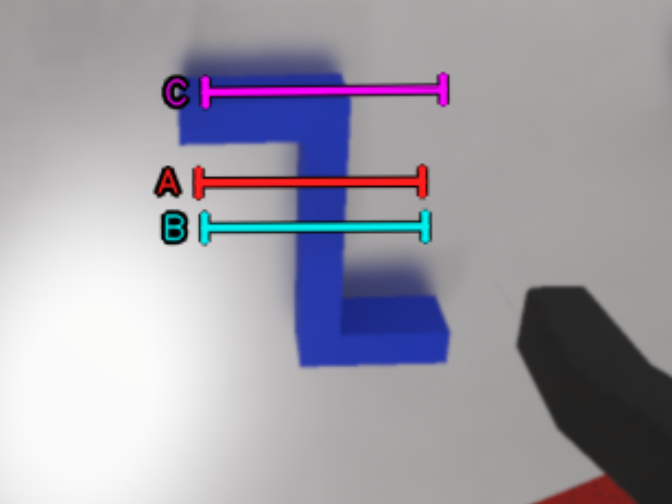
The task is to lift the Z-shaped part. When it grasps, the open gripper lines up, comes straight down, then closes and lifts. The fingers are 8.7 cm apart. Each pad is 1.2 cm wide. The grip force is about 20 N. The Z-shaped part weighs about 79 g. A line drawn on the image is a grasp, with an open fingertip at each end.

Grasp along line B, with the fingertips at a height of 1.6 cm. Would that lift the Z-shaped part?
Yes
